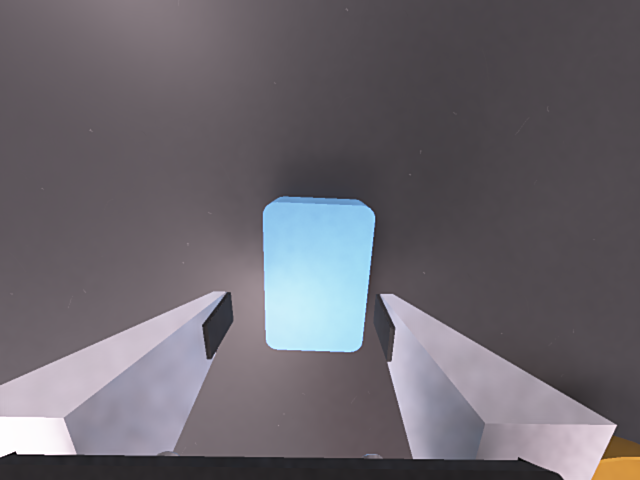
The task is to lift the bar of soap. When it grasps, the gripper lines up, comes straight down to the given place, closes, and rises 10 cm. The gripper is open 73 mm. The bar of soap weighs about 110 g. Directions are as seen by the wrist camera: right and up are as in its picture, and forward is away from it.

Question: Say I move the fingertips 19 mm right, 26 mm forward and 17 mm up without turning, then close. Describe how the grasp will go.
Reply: A finger hits the bar of soap on the way in.

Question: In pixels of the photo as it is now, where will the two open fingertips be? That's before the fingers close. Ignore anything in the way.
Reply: (278, 267) and (395, 269)

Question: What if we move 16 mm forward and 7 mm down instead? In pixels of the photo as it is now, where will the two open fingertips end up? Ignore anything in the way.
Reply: (242, 310) and (368, 312)

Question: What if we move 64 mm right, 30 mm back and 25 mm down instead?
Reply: (367, 389) and (552, 391)

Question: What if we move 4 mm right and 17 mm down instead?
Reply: (240, 340) and (381, 342)

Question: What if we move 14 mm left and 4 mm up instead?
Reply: (205, 298) and (347, 300)

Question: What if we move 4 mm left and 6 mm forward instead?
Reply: (229, 303) and (364, 305)

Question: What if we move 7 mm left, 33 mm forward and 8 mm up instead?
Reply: (239, 279) and (351, 281)
